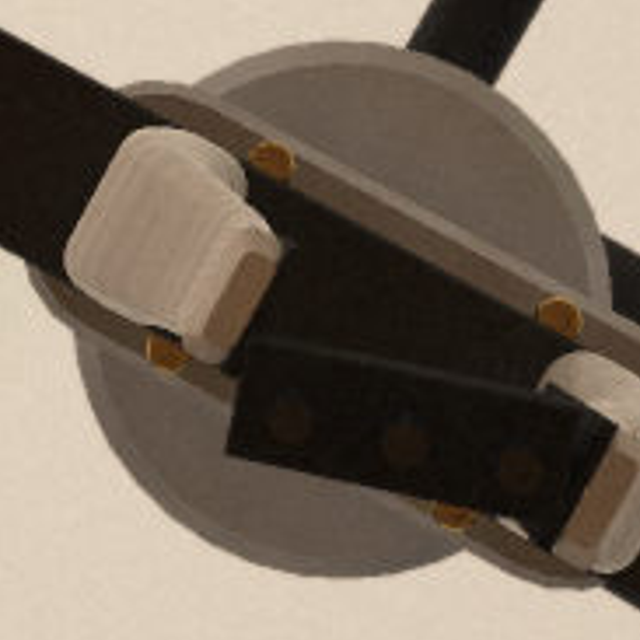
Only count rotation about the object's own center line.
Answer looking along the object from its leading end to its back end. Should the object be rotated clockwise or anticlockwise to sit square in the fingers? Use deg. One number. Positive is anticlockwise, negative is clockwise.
-17
